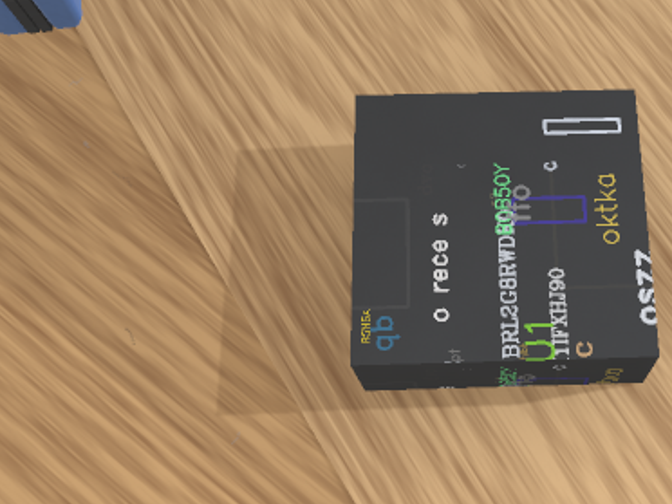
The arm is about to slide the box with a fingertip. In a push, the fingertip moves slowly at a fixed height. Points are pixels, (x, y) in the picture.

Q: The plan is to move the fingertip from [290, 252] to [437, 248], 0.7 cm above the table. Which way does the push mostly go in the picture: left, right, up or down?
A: right

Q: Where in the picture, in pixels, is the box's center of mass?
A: [500, 239]

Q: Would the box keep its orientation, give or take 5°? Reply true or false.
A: true
